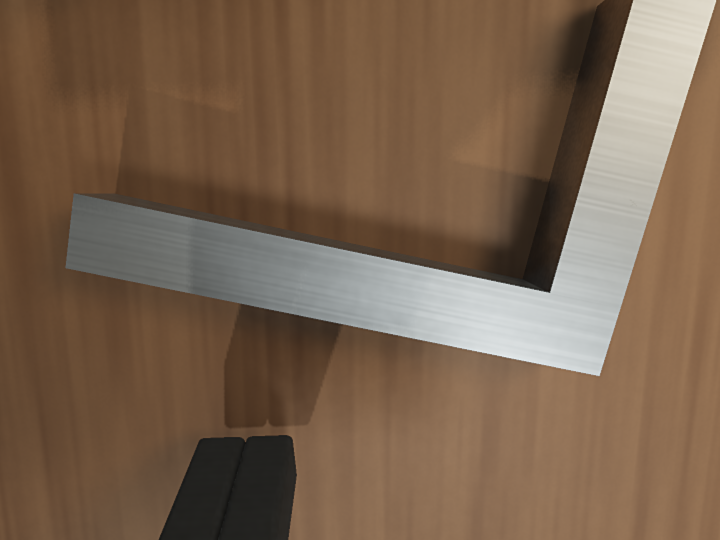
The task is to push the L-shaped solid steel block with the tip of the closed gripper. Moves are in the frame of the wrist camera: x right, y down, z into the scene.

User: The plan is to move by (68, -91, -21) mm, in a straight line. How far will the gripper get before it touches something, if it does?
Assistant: About 31 mm

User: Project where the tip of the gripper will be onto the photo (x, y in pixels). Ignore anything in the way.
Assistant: (597, 2)

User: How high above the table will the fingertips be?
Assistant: 15 mm
